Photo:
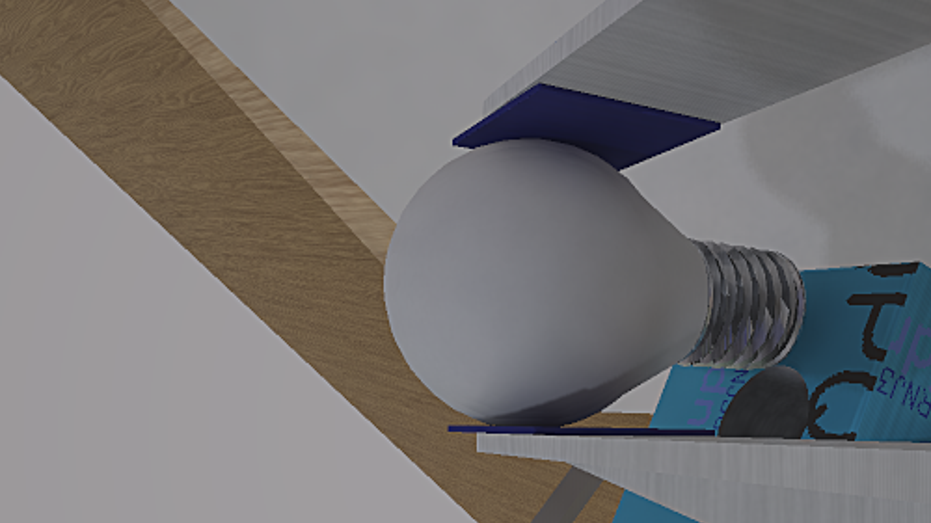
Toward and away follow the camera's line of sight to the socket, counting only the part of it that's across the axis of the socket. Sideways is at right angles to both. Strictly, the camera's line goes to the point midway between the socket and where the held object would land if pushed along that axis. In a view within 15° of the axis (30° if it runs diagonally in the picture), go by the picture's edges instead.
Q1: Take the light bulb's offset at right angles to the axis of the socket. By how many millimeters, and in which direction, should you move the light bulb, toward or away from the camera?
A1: 5.8 mm toward the camera
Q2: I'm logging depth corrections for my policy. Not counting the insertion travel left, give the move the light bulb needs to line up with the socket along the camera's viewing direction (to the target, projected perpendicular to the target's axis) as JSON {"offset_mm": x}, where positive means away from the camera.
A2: {"offset_mm": -5.8}
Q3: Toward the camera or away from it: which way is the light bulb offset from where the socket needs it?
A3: Away
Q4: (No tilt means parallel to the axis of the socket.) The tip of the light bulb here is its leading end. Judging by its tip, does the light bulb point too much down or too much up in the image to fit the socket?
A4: up
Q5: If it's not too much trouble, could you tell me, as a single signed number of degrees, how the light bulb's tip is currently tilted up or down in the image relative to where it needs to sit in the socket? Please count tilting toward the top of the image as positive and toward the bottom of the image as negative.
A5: +18°
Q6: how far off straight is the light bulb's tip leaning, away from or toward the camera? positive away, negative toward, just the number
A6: +9°
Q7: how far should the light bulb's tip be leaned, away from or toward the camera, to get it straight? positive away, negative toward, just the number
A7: -9°
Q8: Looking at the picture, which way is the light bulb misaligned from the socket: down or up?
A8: Up
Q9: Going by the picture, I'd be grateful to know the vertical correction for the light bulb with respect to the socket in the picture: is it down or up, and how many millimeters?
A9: Down, 14.5 mm
